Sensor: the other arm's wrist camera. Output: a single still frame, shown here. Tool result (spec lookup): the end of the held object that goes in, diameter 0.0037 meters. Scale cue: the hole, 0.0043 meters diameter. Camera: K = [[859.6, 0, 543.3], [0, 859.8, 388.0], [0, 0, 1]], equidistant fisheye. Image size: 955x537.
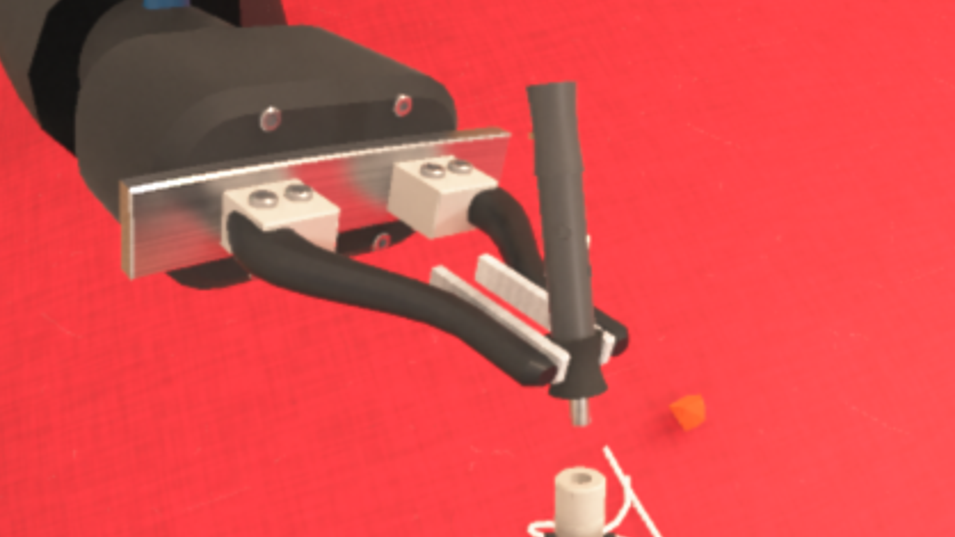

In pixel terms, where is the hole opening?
[580, 478]
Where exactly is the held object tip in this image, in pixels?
[580, 423]
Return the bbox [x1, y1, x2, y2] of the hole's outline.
[568, 472, 592, 483]
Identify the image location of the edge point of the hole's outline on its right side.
[592, 478]
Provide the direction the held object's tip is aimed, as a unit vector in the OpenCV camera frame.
[0.09, 0.95, 0.29]
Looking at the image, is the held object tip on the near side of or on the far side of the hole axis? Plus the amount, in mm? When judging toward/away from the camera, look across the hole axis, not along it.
Far side, 0.2 mm
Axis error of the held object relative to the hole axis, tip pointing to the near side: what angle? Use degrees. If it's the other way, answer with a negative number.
5.3
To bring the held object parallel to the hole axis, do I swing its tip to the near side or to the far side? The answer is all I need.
Far side
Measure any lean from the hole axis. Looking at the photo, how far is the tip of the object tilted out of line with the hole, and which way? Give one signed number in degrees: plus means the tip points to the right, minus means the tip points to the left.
5.5°
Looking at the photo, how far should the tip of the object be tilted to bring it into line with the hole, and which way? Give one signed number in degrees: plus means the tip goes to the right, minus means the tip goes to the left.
-5.5°
